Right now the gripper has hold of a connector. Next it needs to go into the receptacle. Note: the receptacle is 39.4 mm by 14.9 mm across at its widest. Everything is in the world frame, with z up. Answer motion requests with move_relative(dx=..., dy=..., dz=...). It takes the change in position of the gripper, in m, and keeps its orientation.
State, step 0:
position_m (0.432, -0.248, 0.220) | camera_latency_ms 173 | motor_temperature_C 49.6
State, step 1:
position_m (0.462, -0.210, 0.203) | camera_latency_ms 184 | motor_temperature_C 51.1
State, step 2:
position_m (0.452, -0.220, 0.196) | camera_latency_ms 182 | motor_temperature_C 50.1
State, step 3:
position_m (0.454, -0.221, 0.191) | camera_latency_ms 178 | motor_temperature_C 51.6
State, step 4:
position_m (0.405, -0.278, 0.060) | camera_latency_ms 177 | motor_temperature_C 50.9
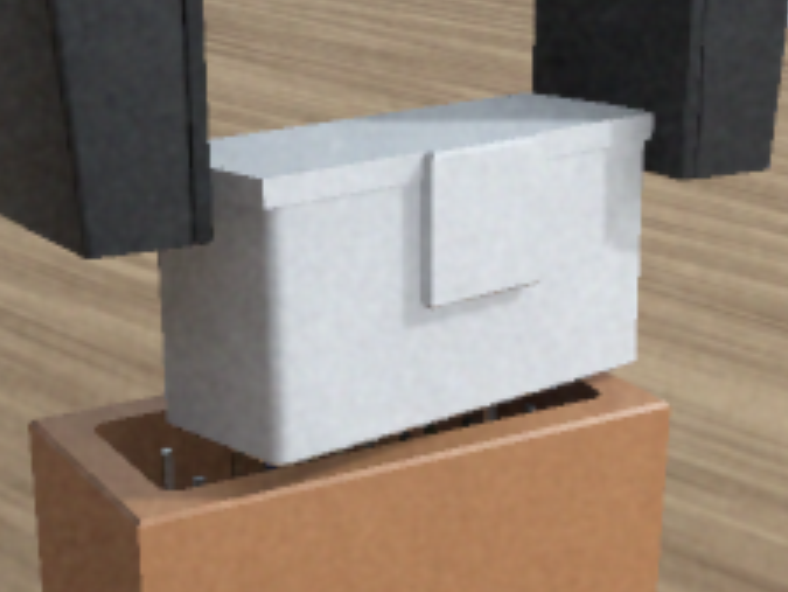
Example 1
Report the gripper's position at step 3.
(0.454, -0.221, 0.191)
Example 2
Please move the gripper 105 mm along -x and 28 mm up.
move_relative(dx=-0.105, dy=0.000, dz=0.028)
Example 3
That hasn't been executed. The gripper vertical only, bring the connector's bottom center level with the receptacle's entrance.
move_relative(dx=0.000, dy=0.000, dz=-0.001)
